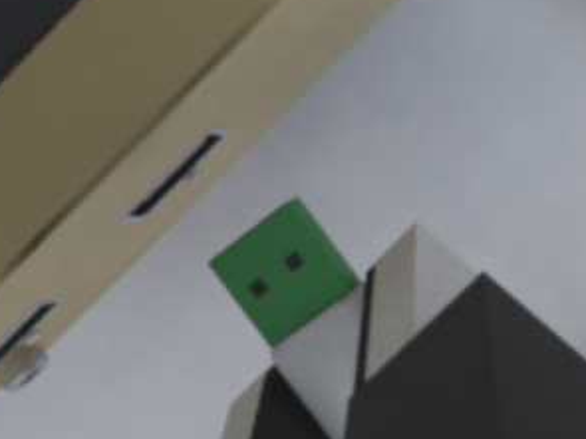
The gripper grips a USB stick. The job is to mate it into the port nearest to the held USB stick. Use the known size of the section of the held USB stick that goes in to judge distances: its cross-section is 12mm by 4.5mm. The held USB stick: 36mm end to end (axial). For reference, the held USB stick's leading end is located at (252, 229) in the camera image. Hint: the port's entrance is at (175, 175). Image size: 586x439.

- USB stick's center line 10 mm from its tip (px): (306, 301)
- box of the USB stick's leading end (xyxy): [205, 195, 298, 263]
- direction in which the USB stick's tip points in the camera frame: [-0.59, -0.80, -0.04]
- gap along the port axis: 9.3 mm
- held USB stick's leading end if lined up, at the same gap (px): (233, 237)
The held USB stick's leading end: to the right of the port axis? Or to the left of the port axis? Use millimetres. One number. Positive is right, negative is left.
2.1
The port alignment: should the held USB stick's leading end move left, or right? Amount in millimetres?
left, 2.1 mm
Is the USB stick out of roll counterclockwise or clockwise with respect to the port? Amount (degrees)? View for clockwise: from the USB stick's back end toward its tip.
counterclockwise, 11°
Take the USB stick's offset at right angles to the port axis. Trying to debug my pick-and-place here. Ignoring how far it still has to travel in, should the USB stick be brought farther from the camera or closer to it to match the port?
Closer
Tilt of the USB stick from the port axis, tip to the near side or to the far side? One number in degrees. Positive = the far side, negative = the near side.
-6
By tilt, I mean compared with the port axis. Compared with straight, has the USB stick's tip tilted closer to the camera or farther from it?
Closer to the camera.
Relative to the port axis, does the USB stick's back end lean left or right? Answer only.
left
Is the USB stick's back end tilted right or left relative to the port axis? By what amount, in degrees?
left, 6°
